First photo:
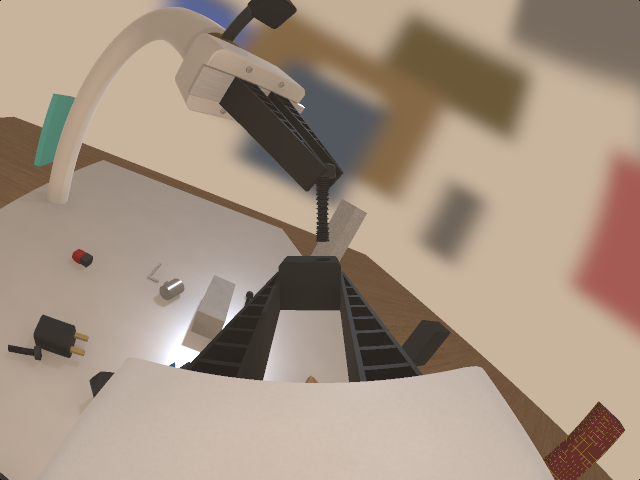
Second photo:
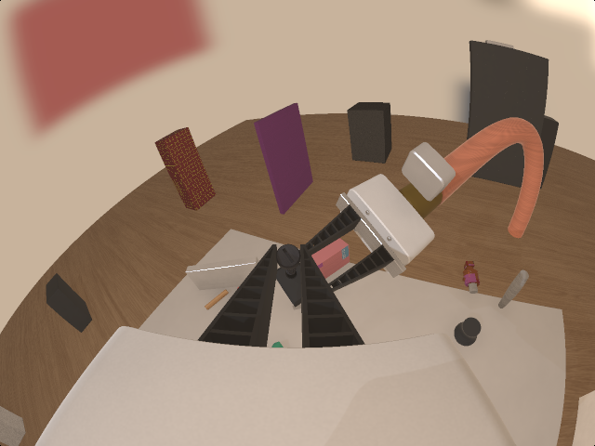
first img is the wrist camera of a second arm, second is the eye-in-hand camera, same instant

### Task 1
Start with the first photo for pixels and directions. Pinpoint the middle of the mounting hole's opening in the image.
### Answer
(322, 259)

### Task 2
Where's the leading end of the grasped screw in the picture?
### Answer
(322, 241)

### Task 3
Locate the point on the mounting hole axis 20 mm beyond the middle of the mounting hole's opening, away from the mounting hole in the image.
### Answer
(322, 224)

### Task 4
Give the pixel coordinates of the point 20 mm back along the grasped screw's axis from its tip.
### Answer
(322, 206)

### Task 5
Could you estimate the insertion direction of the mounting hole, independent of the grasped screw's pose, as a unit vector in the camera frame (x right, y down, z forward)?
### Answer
[0.00, 0.99, 0.11]

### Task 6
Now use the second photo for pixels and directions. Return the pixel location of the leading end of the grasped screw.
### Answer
(291, 270)

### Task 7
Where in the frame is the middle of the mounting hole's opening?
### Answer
(291, 272)

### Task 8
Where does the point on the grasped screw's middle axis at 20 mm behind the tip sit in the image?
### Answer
(289, 264)

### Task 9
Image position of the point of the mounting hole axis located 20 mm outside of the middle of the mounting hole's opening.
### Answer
(290, 267)

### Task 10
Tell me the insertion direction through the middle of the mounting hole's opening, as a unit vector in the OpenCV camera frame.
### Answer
[0.02, 0.40, 0.92]

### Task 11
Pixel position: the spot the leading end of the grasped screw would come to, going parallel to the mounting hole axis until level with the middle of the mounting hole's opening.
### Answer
(291, 272)

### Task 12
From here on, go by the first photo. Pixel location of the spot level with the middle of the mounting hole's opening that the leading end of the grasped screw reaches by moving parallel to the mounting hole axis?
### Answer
(322, 259)
